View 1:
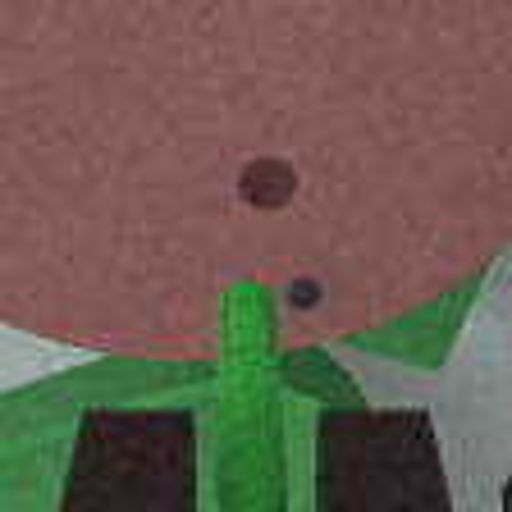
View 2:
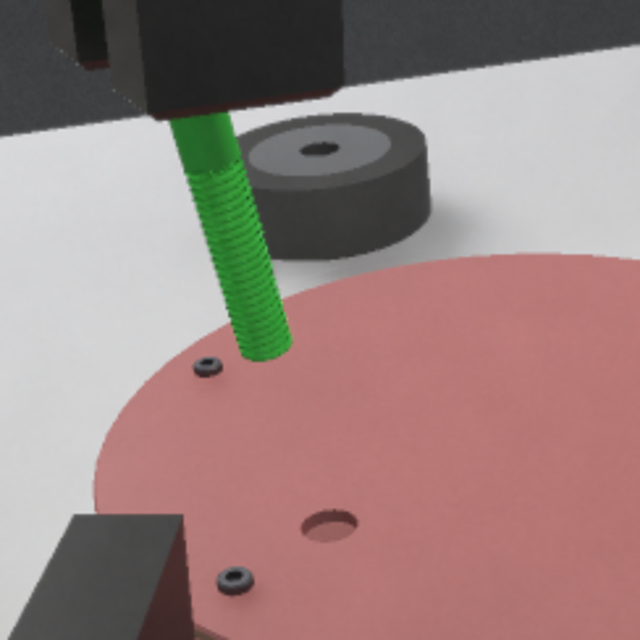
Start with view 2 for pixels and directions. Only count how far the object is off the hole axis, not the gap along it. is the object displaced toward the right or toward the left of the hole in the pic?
toward the left
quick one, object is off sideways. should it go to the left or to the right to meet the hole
to the right
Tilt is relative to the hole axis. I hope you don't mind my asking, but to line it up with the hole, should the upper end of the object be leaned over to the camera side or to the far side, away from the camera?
Far side
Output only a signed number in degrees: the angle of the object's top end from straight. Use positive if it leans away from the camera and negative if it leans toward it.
-4
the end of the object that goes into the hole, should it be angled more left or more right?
left
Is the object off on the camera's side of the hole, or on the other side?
the other side
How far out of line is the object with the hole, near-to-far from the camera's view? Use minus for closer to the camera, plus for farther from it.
+1.1 mm
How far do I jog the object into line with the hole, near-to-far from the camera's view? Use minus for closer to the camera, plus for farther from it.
-1.1 mm
